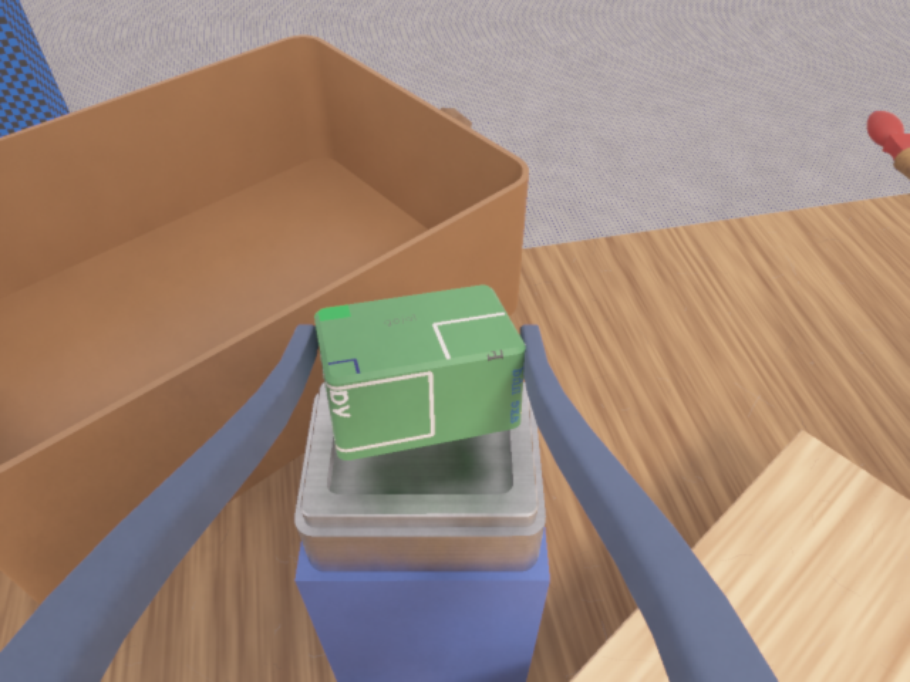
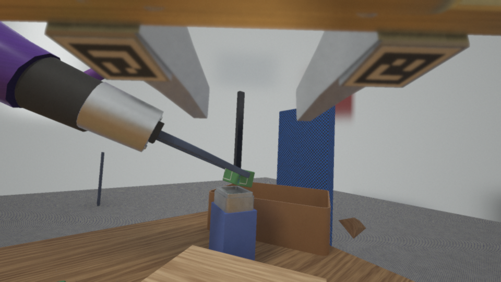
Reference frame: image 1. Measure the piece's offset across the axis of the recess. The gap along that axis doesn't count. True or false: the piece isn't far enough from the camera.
False

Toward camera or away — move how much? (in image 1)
4.1 mm toward the camera.

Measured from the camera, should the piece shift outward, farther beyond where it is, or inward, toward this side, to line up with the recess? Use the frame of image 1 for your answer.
Inward

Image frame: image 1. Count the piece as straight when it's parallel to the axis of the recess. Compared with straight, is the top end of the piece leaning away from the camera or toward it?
Away

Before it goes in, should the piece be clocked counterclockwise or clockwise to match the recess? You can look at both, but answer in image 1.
clockwise

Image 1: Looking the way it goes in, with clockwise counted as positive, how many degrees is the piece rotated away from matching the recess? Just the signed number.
-14.8

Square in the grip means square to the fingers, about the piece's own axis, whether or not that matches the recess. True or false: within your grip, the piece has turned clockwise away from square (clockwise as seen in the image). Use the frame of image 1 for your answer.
False
